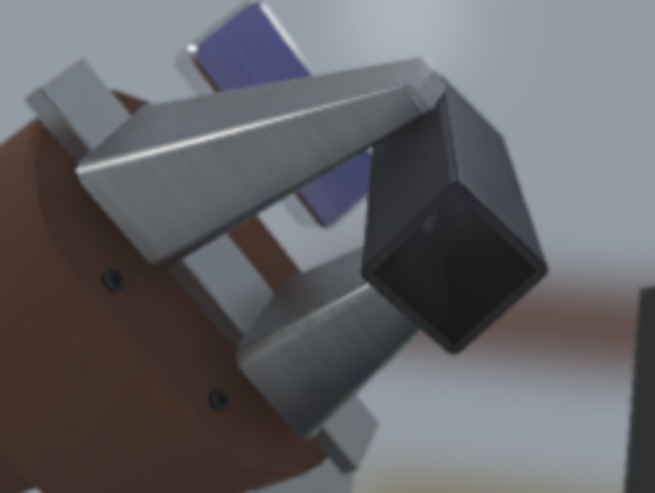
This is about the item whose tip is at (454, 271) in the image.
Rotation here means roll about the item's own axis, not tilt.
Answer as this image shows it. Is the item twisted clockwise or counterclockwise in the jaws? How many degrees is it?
counterclockwise, 11.5°
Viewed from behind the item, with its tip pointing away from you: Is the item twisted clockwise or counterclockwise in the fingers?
clockwise
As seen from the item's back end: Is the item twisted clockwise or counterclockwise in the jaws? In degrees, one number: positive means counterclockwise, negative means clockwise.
-11.5
